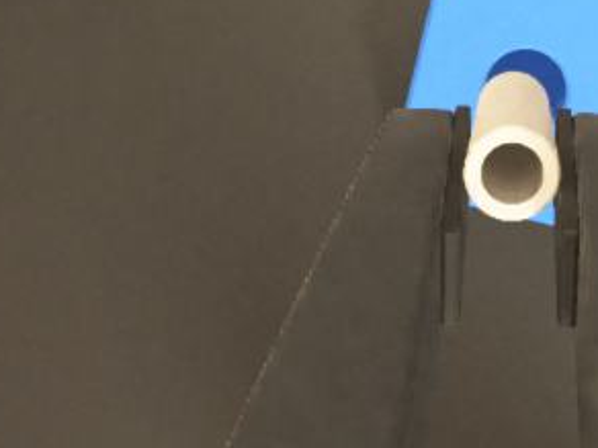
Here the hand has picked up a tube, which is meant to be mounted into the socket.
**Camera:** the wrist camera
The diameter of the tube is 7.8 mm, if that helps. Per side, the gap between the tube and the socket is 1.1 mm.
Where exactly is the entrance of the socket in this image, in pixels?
(525, 89)
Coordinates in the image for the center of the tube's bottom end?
(513, 106)
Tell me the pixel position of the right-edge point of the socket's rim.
(566, 89)
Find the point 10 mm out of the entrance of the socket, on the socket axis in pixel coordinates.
(525, 98)
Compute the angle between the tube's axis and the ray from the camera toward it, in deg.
7°
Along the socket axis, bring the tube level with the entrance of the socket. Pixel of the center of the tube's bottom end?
(514, 89)
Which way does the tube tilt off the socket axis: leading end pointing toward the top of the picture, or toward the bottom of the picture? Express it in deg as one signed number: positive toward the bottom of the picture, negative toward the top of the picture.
0
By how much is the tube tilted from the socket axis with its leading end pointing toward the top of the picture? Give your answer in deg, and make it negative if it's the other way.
0
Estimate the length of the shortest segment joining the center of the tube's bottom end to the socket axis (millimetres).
1.4 mm
